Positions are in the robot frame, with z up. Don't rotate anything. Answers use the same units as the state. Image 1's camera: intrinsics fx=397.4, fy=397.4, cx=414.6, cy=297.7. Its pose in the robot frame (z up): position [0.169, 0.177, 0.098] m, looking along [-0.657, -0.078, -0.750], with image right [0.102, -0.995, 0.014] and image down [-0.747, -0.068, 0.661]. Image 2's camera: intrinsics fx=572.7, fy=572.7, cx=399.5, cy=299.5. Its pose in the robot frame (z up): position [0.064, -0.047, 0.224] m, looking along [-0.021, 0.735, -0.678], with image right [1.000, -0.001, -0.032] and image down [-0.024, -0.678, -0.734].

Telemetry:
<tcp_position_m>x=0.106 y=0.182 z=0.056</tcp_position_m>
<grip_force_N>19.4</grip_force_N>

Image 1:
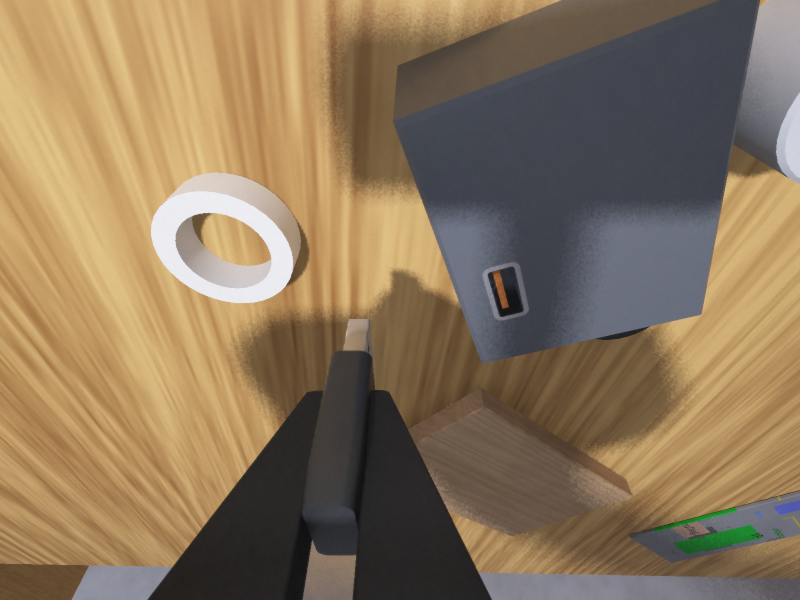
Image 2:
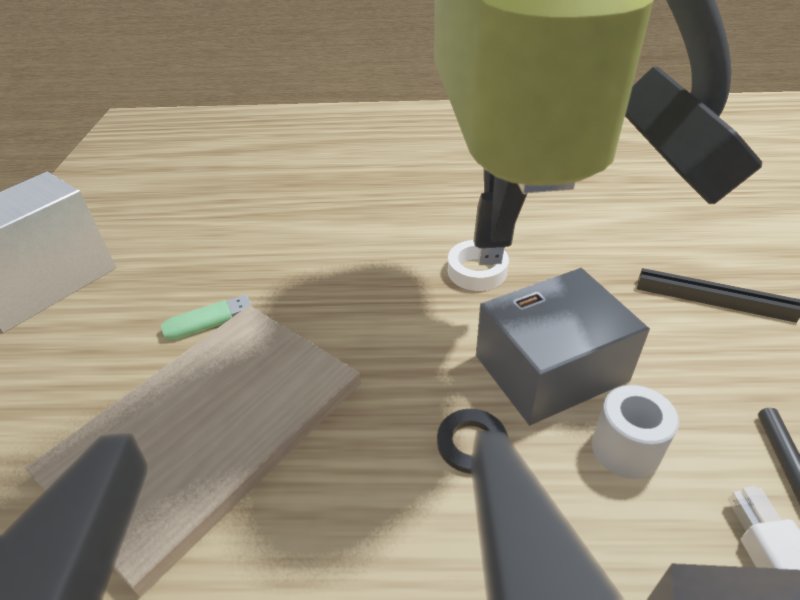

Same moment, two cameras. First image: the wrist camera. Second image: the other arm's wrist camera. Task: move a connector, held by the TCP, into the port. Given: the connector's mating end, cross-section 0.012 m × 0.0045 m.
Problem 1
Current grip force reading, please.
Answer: 19.4 N
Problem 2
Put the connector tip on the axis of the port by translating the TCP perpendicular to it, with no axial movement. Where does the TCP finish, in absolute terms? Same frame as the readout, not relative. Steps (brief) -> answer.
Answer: Now at x=0.106 y=0.182 z=0.056
Move by x=0.015 y=-0.029 z=0.000
x: 0.106 + 0.015 = 0.121
y: 0.182 - 0.029 = 0.153
z: 0.056 + 0.000 = 0.056
So: x=0.121 y=0.153 z=0.056
